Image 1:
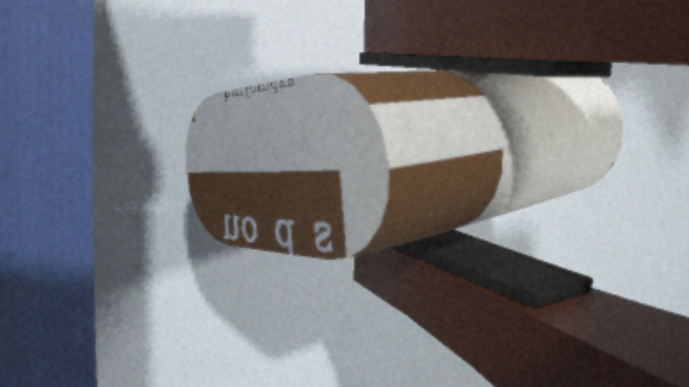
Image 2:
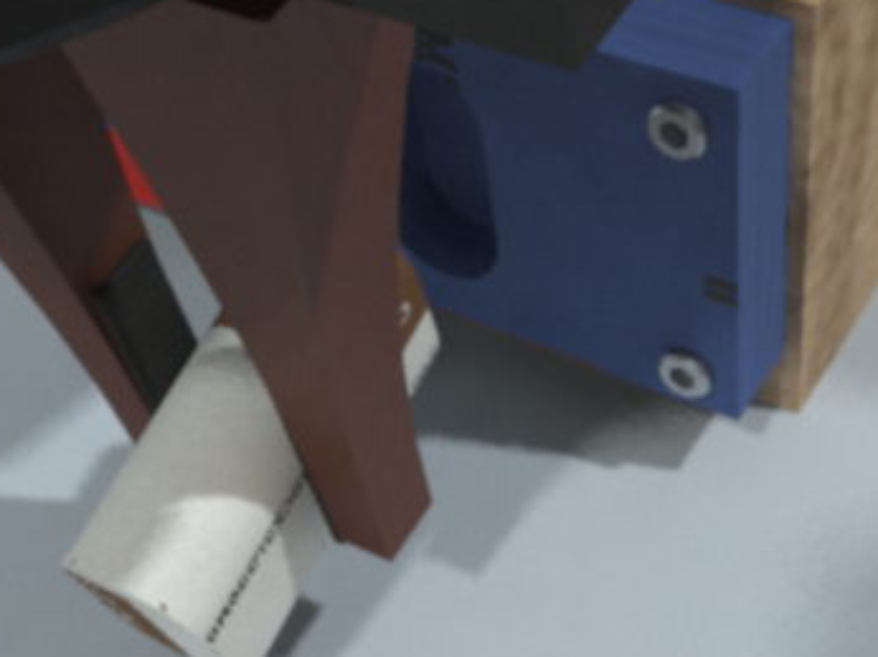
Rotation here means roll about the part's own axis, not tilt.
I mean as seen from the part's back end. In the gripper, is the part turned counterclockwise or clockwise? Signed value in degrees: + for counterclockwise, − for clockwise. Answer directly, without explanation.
-10
